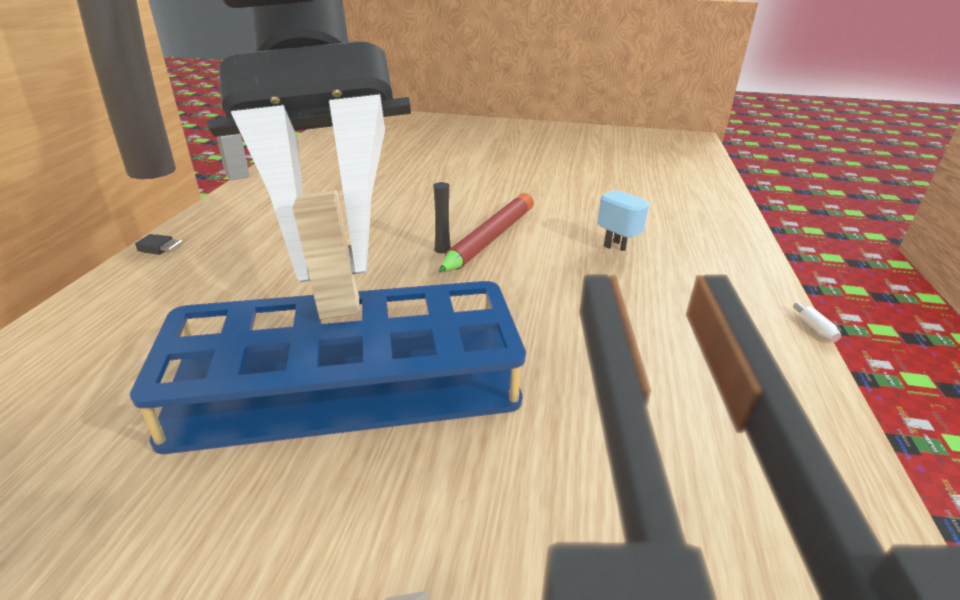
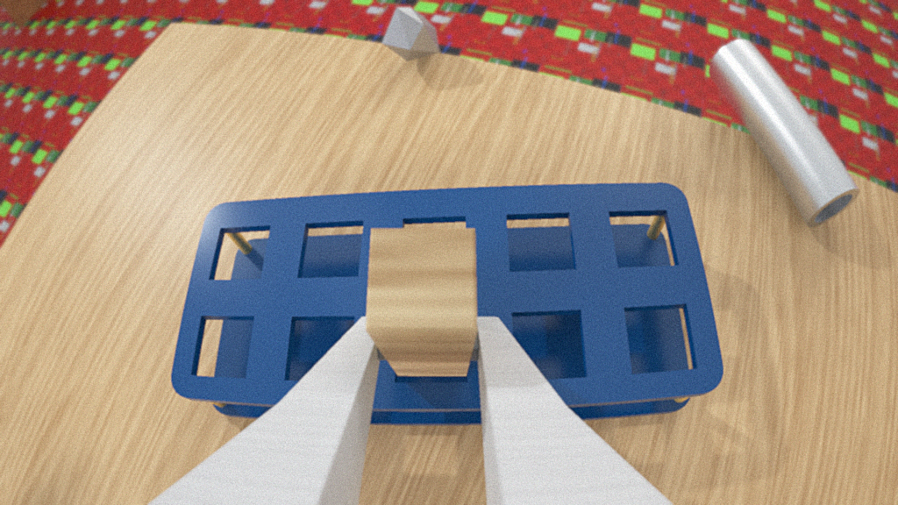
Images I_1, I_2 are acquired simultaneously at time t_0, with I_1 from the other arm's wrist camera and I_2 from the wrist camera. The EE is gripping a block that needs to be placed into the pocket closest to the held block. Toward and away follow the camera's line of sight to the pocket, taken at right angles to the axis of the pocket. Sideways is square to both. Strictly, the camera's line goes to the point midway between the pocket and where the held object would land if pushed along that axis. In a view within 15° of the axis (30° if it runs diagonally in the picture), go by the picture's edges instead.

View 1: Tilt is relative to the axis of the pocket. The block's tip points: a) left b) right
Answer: b

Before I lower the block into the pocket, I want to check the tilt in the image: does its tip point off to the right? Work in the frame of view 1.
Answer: Yes

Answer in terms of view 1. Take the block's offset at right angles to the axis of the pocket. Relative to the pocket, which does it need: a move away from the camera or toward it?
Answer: away

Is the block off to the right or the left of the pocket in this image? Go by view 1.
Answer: The left

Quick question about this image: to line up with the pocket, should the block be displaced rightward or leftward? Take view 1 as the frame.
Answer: It should be displaced rightward.

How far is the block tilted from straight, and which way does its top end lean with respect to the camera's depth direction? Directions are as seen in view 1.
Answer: 7 degrees, top end away from the camera

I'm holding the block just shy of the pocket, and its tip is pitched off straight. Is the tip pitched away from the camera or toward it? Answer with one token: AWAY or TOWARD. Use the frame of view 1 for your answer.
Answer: TOWARD

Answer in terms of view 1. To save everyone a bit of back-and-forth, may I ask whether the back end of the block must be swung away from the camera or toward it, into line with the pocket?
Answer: Toward
